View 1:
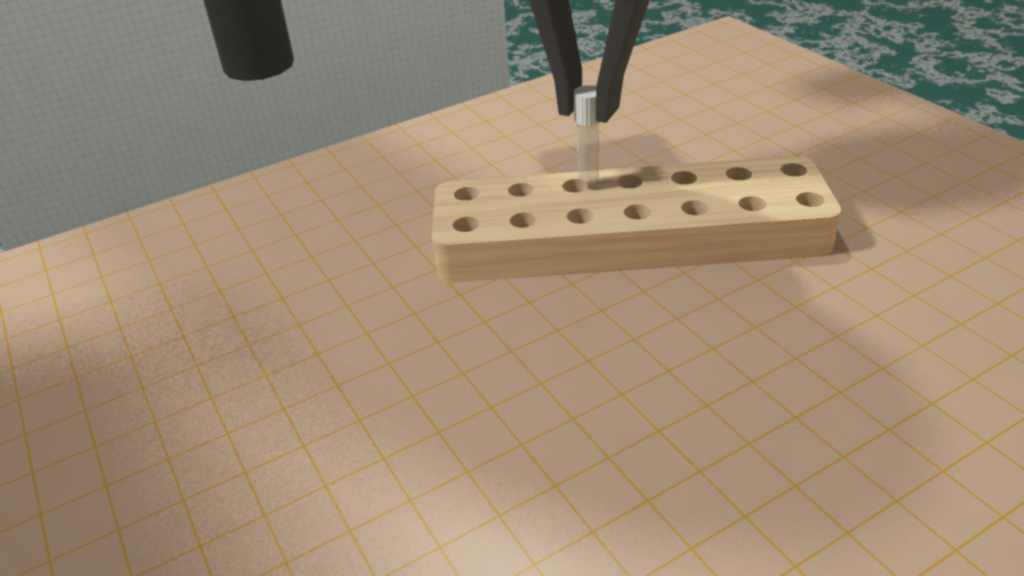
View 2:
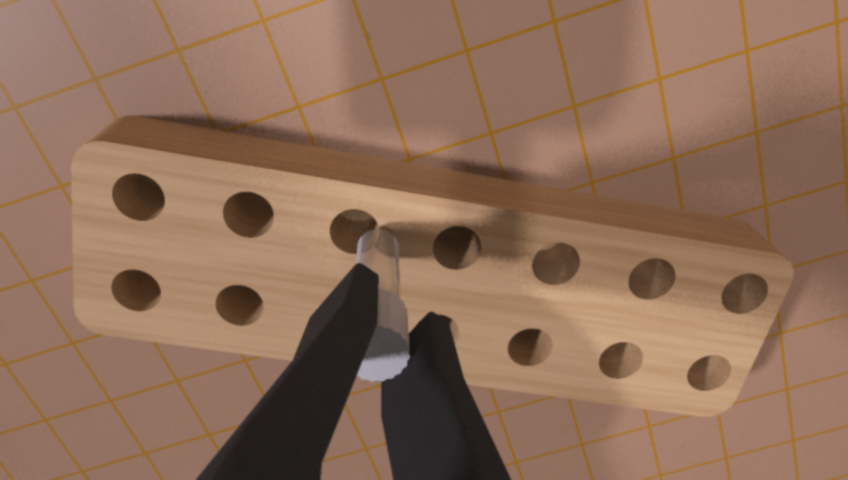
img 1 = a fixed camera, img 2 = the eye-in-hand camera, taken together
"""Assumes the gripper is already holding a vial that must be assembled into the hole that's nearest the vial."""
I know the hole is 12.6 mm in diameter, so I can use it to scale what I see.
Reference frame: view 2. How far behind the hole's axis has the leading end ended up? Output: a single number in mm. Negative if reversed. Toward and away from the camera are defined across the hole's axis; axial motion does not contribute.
+2
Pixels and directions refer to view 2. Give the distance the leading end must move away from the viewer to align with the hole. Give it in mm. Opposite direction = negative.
-2
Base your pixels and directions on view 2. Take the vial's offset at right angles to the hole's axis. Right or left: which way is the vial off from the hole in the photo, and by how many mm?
Right, 6 mm
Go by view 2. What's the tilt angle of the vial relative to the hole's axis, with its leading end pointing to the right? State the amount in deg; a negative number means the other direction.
-1
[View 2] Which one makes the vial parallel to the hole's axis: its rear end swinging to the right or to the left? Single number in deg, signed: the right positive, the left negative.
-1
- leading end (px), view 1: (588, 179)
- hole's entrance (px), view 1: (575, 185)
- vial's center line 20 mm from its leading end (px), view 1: (588, 143)
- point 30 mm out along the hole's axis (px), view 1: (573, 130)
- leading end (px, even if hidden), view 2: (378, 246)
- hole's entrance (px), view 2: (354, 231)
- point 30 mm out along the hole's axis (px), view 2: (347, 291)
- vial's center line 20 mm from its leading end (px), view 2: (377, 285)
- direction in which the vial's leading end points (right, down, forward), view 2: [-0.05, -0.43, 0.90]
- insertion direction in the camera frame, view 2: [-0.04, -0.43, 0.90]
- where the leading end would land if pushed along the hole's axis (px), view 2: (378, 239)
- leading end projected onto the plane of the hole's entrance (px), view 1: (588, 186)
